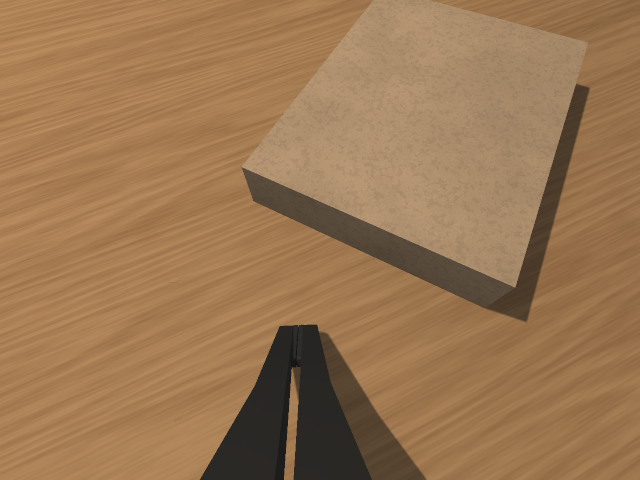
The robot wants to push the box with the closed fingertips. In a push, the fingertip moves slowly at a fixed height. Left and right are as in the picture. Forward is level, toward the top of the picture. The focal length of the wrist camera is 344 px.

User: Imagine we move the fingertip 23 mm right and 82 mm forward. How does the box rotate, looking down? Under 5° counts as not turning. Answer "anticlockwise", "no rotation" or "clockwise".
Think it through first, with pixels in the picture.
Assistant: The push goes from (298, 328) to (348, 165).
In the picture, it goes mostly up.
The center of mass is at (424, 119). Projected to the push's height, it's at (421, 130).
The push's line passes left of the center of mass.
Pushing up, left of the center of mass, turns it clockwise.
Answer: clockwise

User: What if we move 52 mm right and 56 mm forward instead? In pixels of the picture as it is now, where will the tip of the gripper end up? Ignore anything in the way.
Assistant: (412, 208)

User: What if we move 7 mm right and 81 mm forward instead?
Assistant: (317, 167)
